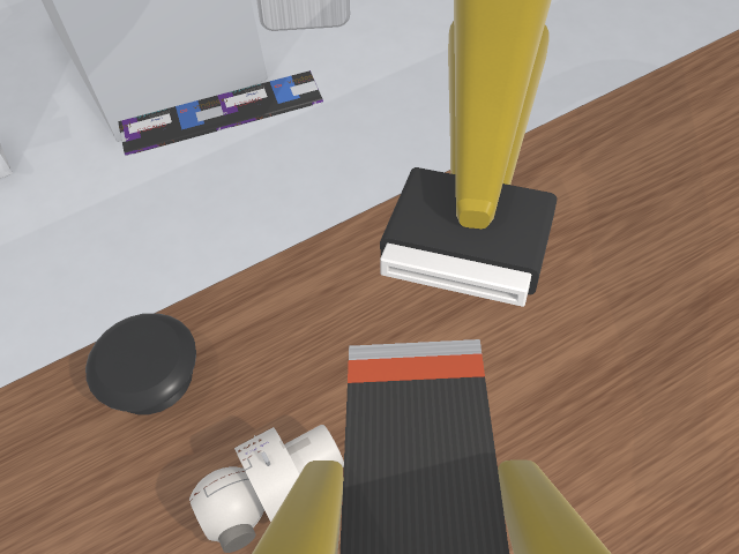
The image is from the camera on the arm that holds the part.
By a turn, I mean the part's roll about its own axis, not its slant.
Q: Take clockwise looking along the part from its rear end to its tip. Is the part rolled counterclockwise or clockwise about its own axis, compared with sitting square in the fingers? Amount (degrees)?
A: Counterclockwise, 4 deg
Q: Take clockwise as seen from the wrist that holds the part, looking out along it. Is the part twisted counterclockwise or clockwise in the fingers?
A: Counterclockwise
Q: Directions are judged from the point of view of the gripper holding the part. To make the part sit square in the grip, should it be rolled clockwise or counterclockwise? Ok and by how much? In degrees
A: Clockwise, 4 deg
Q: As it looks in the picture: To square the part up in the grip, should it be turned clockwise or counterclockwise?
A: Clockwise
